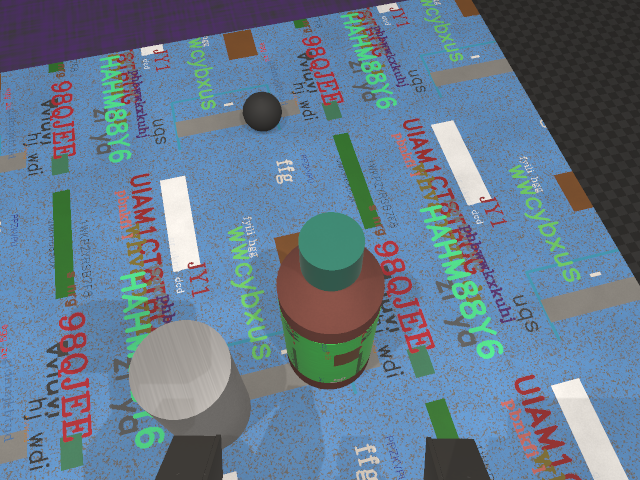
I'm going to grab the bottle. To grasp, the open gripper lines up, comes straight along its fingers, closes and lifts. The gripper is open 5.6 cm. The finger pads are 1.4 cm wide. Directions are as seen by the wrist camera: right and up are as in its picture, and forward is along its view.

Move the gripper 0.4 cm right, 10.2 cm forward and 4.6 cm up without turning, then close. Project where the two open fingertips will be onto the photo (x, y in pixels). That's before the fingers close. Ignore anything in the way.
[270, 269] and [393, 270]

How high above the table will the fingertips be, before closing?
11.2 cm

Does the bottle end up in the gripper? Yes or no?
Yes

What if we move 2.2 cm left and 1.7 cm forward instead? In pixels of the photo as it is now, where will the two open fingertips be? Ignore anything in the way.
[160, 434] and [342, 436]

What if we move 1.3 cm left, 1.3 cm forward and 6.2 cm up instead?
[184, 233] and [372, 234]

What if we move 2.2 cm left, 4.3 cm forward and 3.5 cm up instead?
[182, 310] and [341, 312]

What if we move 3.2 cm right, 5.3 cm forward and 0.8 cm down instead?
[334, 422] and [486, 423]
